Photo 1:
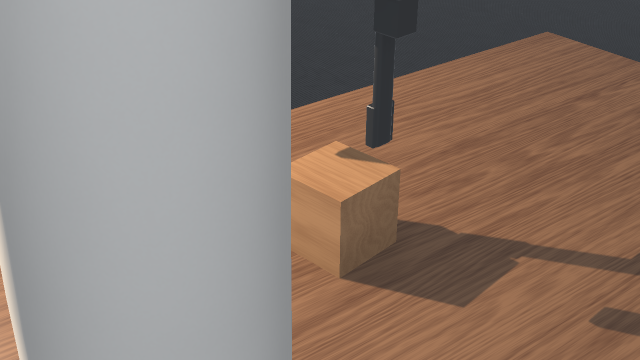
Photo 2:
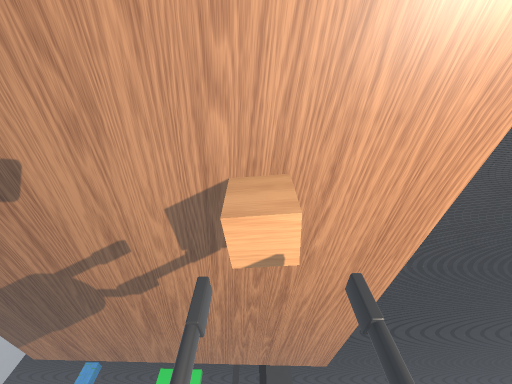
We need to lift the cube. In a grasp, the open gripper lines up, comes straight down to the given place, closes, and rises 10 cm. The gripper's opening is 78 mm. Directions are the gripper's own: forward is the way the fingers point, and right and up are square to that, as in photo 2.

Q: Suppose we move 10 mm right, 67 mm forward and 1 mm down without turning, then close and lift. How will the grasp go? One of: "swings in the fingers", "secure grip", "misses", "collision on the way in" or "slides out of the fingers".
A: collision on the way in

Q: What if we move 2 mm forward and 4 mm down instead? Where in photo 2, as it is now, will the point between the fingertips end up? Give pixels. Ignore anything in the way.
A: (278, 282)

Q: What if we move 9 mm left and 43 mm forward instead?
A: (260, 230)

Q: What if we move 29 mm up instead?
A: (280, 248)

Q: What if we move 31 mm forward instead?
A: (274, 242)

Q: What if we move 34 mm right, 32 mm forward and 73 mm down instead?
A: (310, 296)

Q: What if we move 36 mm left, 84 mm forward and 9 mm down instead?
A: (231, 207)

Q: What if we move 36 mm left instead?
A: (216, 283)
